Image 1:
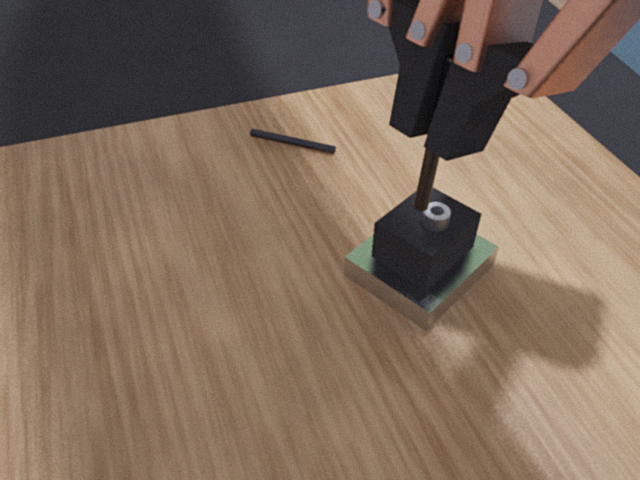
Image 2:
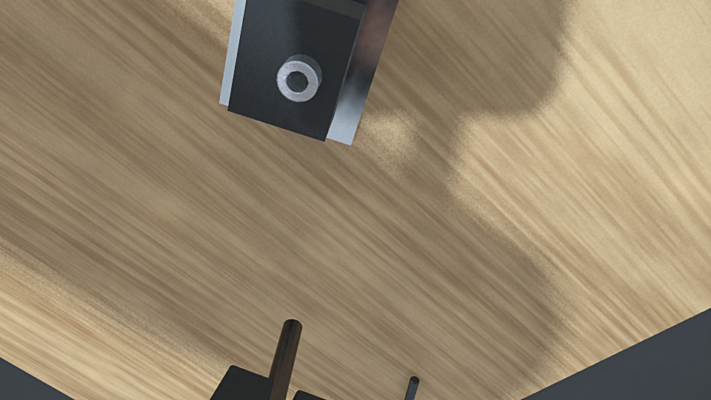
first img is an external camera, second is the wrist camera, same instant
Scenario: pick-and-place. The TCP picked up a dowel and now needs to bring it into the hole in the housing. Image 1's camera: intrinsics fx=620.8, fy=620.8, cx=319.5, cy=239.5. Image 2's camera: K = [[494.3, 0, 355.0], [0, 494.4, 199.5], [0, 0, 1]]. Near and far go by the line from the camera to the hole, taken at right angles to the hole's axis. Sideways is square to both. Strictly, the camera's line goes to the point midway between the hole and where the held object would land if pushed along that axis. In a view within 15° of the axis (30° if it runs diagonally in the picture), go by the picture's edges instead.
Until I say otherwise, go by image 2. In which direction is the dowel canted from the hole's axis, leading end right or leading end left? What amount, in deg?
Left, 1 degree
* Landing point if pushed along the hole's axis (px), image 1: (406, 291)
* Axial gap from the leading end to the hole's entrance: 38 mm
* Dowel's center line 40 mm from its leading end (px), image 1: (446, 87)
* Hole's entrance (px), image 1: (437, 210)
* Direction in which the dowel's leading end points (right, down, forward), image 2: [0.07, -0.48, 0.88]
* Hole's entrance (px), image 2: (297, 82)
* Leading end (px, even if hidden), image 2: (293, 324)
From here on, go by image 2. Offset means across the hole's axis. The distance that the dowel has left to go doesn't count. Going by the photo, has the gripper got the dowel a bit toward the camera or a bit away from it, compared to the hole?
A bit away from the camera, 40 mm.
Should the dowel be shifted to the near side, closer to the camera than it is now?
Yes
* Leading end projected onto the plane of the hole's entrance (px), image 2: (320, 230)
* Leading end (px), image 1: (420, 207)
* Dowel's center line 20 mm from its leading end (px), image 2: (274, 396)
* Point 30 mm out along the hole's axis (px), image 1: (449, 147)
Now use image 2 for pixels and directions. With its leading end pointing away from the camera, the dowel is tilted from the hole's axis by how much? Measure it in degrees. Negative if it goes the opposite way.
+3
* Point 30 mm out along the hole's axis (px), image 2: (265, 130)
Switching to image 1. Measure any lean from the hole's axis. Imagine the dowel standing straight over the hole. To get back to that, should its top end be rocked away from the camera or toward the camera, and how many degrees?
Toward the camera, 2 degrees.
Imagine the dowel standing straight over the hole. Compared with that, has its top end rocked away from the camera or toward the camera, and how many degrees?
Away from the camera, 2 degrees.
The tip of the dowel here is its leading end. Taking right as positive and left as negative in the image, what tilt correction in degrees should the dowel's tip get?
2°
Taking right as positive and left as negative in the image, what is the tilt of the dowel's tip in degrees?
-2°
